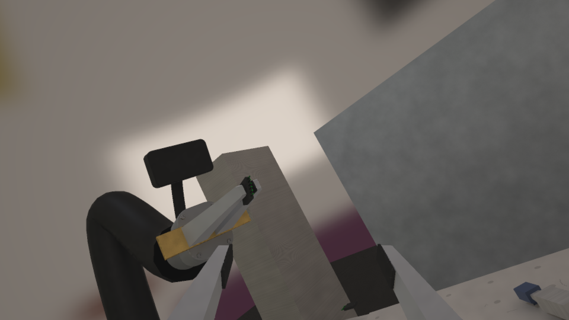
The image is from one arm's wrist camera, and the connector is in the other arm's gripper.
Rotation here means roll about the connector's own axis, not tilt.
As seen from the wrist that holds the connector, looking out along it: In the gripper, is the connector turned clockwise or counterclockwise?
counterclockwise
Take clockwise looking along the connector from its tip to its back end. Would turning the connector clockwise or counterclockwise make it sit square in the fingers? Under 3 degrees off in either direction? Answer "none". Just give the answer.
counterclockwise
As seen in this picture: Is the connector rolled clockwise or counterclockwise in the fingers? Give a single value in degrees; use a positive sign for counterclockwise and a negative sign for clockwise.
-15
